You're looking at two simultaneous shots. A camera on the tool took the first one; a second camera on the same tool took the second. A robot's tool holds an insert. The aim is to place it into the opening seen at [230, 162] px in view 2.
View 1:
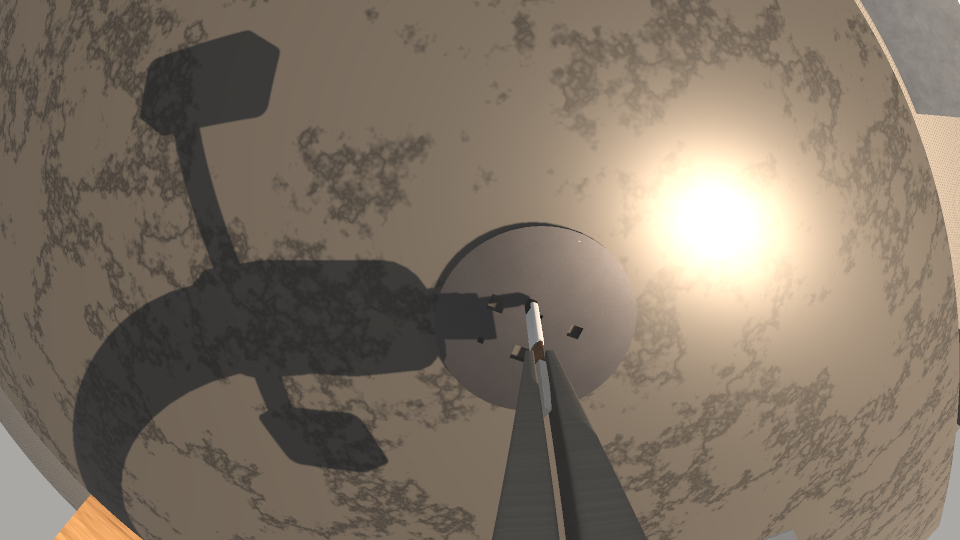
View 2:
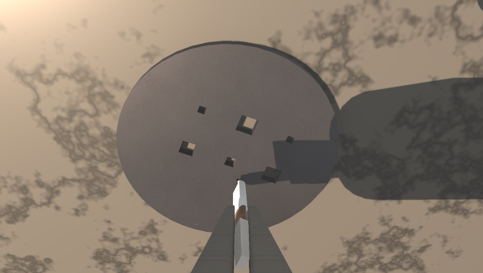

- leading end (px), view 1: (530, 301)
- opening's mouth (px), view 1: (537, 318)
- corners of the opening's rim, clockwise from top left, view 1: (534, 312), (543, 315), (539, 324), (530, 320)
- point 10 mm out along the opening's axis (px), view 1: (539, 328)
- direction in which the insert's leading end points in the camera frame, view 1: [0.02, -0.54, 0.84]
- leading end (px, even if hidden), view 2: (239, 183)
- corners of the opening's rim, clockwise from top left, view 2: (227, 156), (236, 159), (233, 167), (224, 164)
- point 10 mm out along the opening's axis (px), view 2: (230, 175)
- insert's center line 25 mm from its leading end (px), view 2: (240, 208)
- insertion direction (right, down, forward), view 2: [-0.01, -0.50, 0.87]
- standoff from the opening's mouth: 3 mm
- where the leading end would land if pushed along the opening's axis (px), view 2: (238, 179)
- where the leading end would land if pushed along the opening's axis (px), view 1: (530, 299)
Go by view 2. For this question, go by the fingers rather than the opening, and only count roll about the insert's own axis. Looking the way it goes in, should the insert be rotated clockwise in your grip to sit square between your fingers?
No
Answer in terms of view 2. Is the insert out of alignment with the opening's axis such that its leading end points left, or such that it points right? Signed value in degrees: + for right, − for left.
0
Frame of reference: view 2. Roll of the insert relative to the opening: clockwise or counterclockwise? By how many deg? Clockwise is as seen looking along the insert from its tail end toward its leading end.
Can't tell exactly from this view: probably between 23° clockwise and 6° counterclockwise. I'd look again from closer, or from another side.
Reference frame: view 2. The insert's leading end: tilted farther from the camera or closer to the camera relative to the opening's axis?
farther
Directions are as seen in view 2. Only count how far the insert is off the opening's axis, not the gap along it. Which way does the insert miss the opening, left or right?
right
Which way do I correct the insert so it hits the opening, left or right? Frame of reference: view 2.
left
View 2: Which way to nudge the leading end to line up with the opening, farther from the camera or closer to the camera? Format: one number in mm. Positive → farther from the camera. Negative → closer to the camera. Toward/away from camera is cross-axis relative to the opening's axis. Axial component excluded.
-9
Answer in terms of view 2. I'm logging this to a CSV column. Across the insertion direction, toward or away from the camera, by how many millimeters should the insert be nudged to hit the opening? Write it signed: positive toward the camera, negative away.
9
